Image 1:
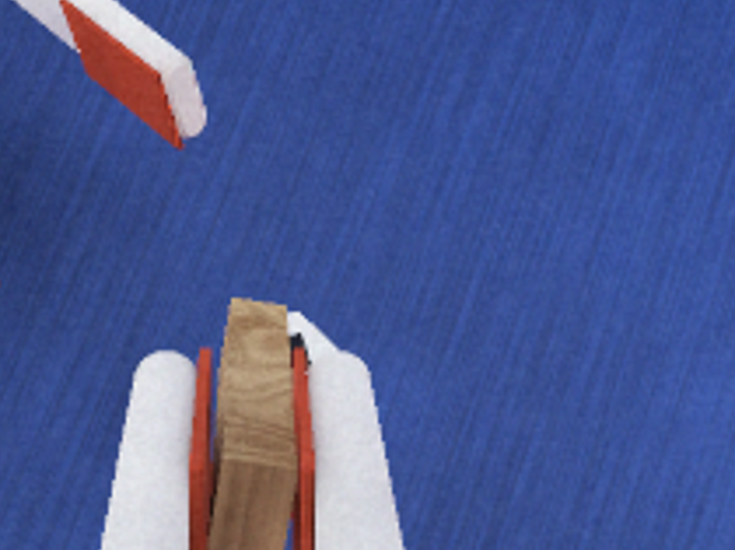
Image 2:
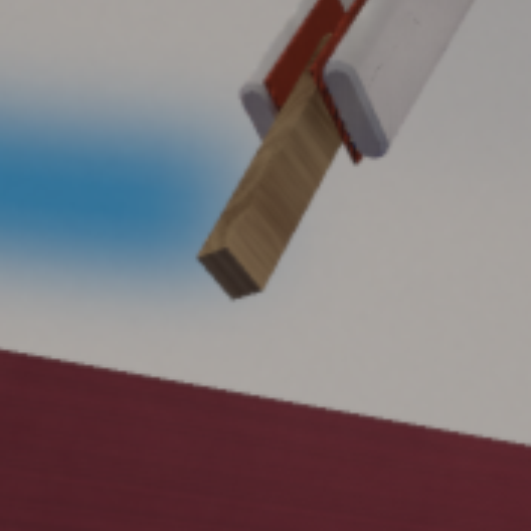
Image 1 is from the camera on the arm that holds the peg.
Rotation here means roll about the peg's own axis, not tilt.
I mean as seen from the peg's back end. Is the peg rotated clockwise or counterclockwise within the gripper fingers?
clockwise

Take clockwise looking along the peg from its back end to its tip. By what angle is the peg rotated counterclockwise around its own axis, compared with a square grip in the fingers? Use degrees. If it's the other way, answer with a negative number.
-9.4

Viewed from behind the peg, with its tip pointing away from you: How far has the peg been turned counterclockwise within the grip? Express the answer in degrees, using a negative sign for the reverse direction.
-9.4
